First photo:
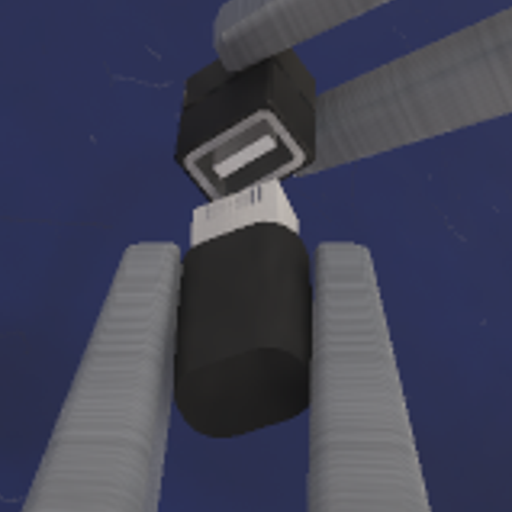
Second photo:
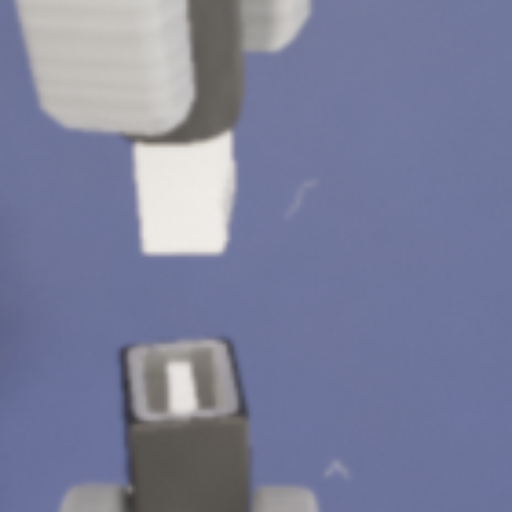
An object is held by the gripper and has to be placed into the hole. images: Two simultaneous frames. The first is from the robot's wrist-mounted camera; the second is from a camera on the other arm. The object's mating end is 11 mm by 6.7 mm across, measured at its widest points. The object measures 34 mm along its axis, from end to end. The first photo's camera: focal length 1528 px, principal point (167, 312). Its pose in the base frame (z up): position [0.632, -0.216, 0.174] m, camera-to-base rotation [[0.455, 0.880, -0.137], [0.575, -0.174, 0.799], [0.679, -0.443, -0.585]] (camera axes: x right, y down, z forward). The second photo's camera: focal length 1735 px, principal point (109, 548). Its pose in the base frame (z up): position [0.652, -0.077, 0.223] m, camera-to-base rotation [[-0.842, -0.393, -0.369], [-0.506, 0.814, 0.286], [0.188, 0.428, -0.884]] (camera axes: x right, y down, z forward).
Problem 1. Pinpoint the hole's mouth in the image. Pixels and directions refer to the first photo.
(244, 159)

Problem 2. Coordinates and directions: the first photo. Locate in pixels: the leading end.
(245, 214)

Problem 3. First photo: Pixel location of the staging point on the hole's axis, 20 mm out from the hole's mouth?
(237, 242)

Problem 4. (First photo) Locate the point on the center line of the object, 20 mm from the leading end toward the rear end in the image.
(244, 313)

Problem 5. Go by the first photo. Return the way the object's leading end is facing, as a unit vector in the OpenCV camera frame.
[0.05, -0.60, 0.80]

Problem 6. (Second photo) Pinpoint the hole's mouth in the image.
(181, 379)

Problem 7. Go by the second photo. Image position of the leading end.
(190, 224)

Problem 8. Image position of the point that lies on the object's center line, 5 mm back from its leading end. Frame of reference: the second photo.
(186, 171)

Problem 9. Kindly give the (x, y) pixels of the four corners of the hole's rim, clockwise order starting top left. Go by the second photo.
(139, 352), (213, 346), (226, 408), (147, 414)

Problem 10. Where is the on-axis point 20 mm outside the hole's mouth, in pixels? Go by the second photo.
(173, 183)

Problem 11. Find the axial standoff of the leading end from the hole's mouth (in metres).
0.0168

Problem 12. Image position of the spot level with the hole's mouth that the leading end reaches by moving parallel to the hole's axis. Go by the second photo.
(196, 388)

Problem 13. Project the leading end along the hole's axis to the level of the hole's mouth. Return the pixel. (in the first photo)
(250, 146)

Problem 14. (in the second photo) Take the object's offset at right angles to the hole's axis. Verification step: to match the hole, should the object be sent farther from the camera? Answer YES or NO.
YES

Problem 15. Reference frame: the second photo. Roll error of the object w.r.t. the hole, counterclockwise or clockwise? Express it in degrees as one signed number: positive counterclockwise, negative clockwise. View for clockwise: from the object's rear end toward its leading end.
-11

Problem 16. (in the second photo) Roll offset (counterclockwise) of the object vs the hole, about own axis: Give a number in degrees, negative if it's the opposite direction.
-11

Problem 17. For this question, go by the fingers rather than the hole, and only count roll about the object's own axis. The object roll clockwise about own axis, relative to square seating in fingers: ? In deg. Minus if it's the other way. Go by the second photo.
-22
